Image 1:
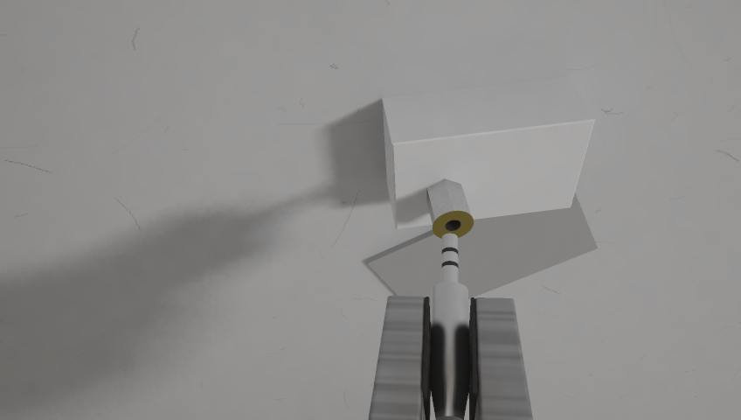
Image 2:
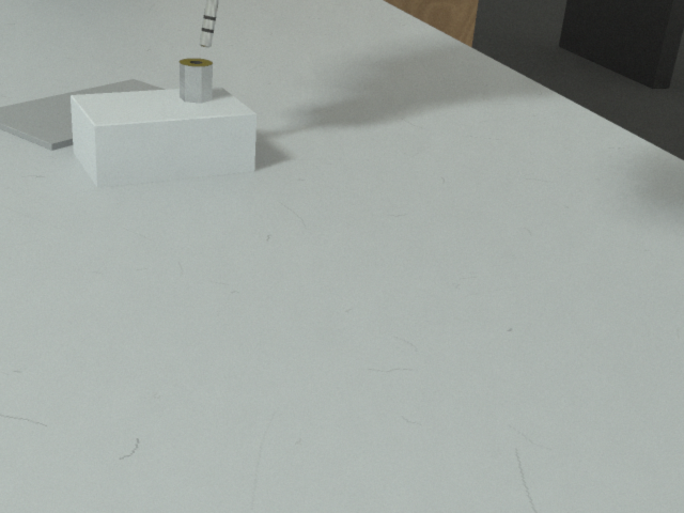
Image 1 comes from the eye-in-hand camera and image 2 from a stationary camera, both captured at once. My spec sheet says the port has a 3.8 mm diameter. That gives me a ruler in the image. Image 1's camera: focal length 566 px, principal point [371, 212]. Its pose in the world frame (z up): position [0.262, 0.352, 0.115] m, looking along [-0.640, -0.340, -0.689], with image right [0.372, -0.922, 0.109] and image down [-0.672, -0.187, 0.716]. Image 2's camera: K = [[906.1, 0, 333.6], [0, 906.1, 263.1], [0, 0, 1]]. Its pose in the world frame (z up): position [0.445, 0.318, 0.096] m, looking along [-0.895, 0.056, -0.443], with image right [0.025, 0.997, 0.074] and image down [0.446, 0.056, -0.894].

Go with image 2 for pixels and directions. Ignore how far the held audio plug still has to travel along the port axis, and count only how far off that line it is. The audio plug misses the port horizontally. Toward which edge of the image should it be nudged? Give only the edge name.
left
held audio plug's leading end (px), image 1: [449, 235]
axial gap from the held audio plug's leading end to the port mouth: 5.0 mm
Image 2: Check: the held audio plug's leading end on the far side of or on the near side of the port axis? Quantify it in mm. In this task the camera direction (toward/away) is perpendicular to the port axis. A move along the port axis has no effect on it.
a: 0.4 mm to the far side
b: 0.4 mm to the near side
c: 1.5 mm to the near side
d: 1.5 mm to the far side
c
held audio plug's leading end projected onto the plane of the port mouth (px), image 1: [445, 219]
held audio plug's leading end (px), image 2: [204, 46]
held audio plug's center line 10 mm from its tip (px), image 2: [210, 11]
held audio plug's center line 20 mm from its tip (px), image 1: [449, 317]
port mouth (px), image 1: [453, 225]
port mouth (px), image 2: [196, 62]
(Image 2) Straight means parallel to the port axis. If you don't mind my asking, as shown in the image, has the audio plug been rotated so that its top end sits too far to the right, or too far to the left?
Its top end sits 9° too far to the right.
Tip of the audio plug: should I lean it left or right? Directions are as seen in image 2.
Right.
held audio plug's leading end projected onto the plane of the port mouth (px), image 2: [204, 64]
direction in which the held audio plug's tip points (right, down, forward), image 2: [-0.20, 0.94, 0.26]
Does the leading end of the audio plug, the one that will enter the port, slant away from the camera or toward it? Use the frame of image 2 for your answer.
toward
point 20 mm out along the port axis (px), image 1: [473, 296]
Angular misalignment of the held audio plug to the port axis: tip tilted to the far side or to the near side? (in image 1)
near side
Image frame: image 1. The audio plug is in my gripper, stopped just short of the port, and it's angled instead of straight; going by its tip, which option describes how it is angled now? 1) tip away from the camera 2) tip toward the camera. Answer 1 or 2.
2
